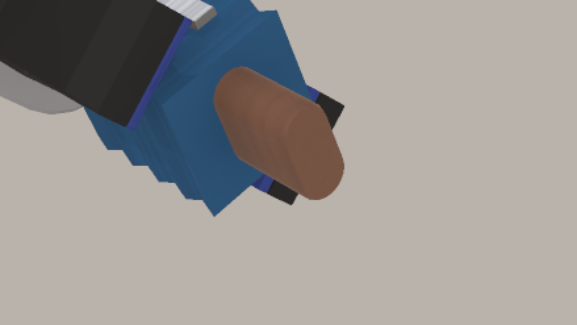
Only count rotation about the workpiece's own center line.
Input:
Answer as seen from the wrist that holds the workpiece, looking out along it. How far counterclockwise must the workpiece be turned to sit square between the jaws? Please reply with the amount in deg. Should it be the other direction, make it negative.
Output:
-30
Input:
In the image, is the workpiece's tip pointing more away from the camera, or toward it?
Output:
Toward
